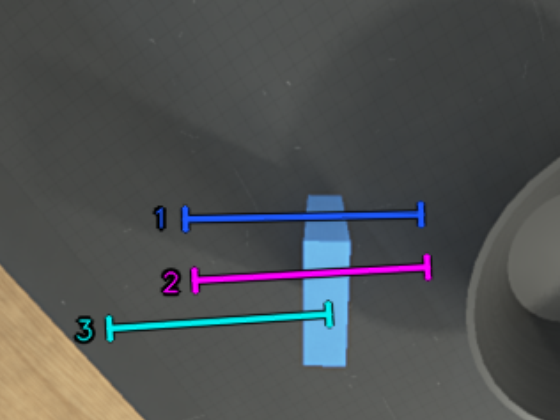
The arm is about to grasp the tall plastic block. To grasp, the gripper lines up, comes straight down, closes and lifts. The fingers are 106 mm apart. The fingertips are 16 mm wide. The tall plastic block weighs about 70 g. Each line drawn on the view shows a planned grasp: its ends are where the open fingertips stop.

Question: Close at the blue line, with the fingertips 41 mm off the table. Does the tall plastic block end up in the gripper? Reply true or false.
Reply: true
